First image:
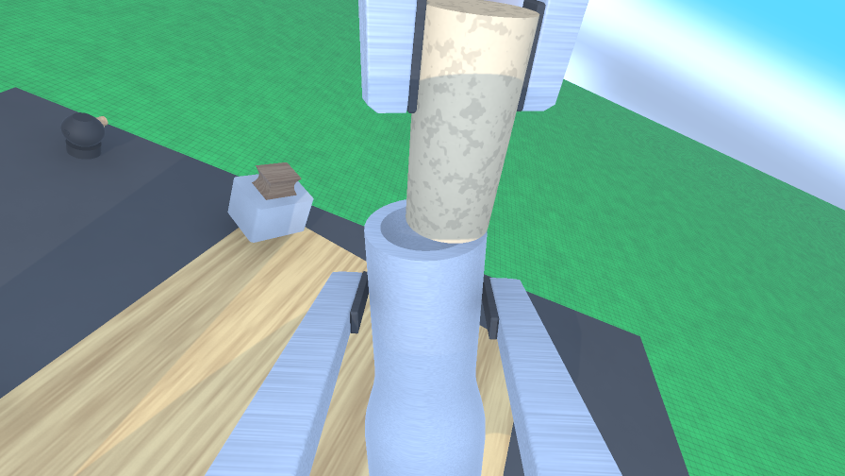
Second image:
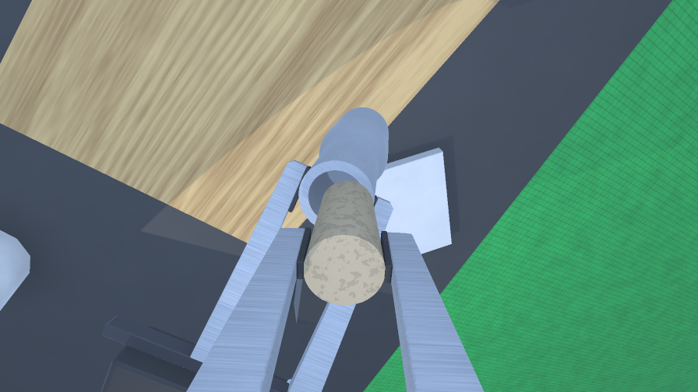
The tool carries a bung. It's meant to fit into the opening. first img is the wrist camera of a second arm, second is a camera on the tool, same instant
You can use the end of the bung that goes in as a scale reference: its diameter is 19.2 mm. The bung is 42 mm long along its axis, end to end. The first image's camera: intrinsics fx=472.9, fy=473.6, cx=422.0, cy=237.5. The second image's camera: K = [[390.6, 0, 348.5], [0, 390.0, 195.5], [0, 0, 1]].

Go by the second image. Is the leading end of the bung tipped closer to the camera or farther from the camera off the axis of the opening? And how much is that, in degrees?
Closer, 1°
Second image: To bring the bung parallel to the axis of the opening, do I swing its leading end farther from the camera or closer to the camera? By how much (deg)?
Farther, 1°
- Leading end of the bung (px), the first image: [446, 220]
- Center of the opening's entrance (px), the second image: [336, 197]
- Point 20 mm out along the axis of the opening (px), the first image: [426, 137]
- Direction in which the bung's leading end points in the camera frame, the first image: [-0.10, 0.83, 0.54]
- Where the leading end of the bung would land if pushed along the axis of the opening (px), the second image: [347, 203]
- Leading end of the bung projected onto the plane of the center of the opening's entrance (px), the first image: [446, 226]
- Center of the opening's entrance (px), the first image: [425, 225]
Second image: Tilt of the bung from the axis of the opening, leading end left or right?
Left
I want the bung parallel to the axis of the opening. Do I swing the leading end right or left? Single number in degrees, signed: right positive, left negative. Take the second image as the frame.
+6
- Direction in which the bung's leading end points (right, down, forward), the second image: [0.01, -0.37, 0.93]
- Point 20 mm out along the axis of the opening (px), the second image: [327, 219]
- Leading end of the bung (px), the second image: [347, 205]
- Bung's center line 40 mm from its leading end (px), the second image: [344, 267]
